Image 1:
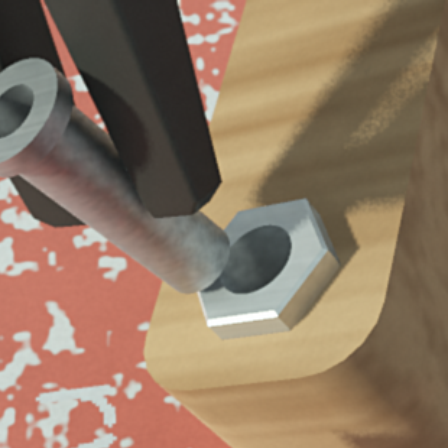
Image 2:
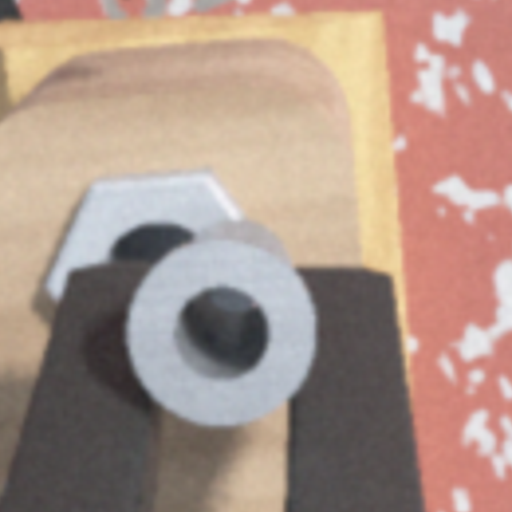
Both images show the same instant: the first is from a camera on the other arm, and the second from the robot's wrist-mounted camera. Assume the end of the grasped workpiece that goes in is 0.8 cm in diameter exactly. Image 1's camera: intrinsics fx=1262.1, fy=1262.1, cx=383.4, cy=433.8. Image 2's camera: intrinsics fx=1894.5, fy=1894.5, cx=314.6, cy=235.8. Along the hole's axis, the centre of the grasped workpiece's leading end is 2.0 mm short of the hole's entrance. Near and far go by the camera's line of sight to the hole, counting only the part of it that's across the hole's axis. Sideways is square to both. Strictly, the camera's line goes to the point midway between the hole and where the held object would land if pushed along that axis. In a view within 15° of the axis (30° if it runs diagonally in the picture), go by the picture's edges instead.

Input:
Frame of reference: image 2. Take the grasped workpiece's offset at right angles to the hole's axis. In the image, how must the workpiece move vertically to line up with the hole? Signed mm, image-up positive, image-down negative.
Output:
-0.9 mm
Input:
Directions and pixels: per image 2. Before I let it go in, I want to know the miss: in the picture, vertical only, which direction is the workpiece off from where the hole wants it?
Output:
Up
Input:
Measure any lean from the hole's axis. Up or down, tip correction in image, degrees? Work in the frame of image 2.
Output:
Up 7°
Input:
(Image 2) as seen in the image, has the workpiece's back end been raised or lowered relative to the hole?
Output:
it's been raised.
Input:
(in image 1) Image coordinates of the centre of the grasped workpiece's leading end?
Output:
(198,259)
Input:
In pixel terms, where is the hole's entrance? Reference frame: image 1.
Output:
(255,259)
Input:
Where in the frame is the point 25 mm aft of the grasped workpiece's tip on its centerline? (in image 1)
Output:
(26,124)
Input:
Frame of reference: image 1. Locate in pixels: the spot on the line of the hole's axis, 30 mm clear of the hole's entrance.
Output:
(69,54)
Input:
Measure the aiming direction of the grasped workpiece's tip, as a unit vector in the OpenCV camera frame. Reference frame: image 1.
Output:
[0.49, 0.36, 0.79]
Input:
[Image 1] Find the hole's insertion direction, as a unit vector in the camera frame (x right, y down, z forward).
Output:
[0.45, 0.47, 0.76]
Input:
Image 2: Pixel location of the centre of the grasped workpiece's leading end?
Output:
(236,273)
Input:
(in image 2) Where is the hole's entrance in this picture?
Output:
(160,279)
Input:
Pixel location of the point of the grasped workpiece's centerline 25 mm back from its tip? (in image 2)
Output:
(223,327)
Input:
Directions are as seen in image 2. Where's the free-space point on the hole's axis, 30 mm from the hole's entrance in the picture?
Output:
(115,409)
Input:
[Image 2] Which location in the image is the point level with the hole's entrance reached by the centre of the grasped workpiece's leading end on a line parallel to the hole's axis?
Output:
(238,266)
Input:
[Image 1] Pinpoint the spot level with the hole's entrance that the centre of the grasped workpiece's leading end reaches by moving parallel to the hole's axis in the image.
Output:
(209,270)
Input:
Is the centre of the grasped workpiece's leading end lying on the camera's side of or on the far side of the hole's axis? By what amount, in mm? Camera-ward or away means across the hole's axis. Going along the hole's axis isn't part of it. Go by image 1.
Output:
far side, 3.8 mm
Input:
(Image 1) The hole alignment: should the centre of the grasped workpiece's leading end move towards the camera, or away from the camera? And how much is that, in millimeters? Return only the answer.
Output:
towards, 3.8 mm
